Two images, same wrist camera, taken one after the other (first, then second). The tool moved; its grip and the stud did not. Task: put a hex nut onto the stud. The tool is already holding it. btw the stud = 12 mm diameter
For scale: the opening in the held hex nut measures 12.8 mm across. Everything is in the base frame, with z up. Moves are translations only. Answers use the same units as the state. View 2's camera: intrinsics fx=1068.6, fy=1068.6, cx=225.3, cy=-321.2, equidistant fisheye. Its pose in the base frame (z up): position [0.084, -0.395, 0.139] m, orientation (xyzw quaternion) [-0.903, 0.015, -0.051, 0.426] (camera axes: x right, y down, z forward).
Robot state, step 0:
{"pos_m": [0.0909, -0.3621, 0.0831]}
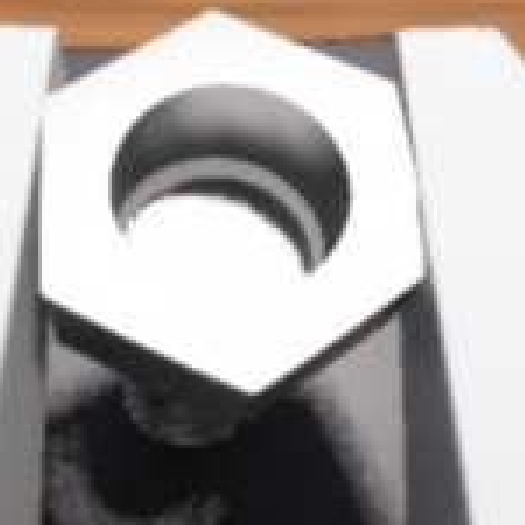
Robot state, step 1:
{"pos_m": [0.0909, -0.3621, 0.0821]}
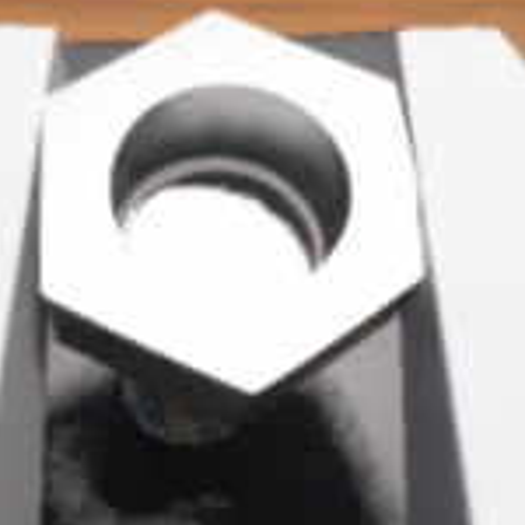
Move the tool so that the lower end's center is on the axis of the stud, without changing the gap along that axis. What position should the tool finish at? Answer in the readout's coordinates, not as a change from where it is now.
[0.0911, -0.3621, 0.0821]
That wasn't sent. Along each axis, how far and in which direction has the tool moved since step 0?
[0.0000, 0.0000, -0.0010]
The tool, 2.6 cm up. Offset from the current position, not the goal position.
[0.0000, 0.0000, 0.0260]
